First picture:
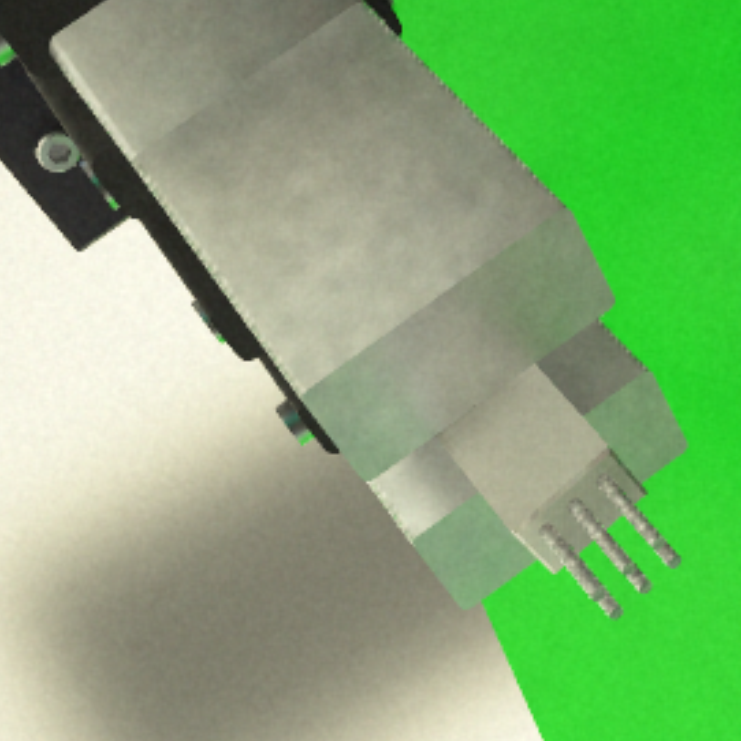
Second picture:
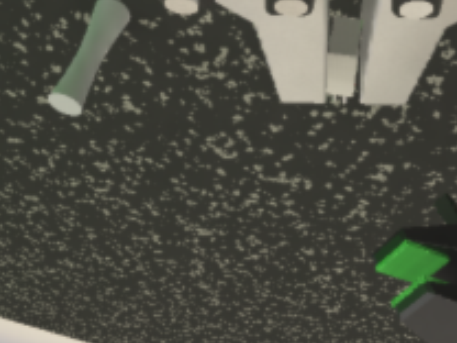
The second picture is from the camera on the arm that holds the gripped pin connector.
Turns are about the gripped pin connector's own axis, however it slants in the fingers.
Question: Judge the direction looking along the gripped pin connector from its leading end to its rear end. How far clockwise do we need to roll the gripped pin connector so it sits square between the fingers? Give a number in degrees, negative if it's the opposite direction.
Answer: 7
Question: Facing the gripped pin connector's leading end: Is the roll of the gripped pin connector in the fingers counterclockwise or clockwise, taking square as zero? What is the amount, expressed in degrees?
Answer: counterclockwise, 7°
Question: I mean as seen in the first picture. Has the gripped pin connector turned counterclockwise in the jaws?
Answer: yes
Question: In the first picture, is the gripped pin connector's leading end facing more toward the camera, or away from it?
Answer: toward
